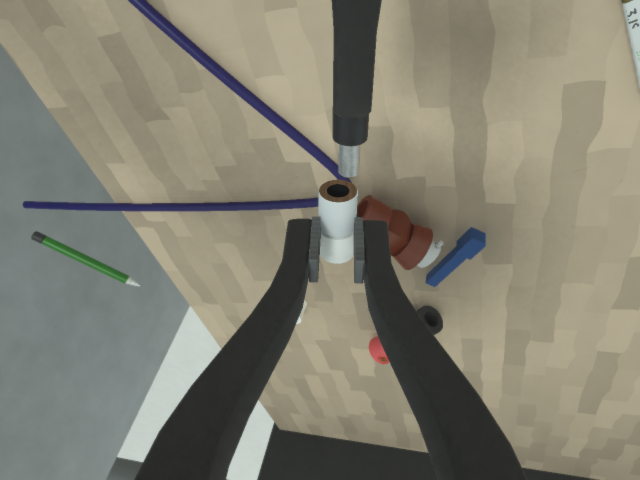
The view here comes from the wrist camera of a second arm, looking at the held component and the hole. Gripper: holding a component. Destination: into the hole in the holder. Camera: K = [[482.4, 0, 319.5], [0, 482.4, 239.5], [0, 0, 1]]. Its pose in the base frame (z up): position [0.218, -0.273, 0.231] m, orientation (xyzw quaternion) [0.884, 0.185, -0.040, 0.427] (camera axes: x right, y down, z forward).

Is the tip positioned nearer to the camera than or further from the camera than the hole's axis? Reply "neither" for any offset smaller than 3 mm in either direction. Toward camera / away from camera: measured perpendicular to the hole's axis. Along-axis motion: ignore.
neither
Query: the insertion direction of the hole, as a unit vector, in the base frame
[0.33, -0.93, 0.12]
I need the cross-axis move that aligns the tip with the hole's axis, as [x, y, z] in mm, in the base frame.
[-2.6, -1.0, -0.4]
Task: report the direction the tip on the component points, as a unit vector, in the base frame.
[0.33, -0.93, 0.12]
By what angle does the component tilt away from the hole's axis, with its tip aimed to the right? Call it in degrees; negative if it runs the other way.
0
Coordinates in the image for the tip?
(348, 173)
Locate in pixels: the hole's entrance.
(338, 190)
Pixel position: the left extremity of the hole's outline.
(326, 190)
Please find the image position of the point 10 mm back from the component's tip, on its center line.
(349, 140)
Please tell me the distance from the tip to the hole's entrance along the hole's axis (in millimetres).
6.2
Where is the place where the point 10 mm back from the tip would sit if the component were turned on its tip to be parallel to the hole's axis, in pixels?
(349, 140)
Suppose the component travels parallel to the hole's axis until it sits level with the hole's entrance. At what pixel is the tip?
(347, 193)
